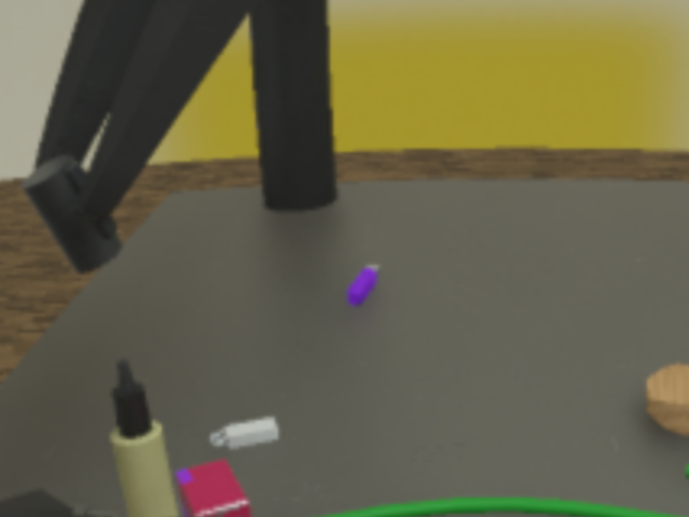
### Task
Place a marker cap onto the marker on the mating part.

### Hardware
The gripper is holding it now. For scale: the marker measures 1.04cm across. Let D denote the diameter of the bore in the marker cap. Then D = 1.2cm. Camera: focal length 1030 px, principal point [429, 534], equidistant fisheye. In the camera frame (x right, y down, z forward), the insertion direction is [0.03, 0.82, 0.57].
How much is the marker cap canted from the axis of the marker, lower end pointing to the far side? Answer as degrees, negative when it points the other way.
+3
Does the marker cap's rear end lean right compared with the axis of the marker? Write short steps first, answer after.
Lower end at [99, 257]
20 mm back along its center line: [62, 197]
If it were straight, that would be at [87, 186]
The difference has a component of 26.8 px left
At about 3.82 px/mm, that's 26.8 / 3.82 = 7.0 mm
Its rear end leans asin(7.0 / 20) = 20° that way, so its lower end points right
Answer: No
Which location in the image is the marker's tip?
[122, 361]
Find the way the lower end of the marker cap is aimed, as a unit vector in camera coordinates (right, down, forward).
[0.34, 0.66, 0.67]
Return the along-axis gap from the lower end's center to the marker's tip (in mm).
32.1
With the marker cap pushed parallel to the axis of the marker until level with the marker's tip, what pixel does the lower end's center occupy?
[119, 364]
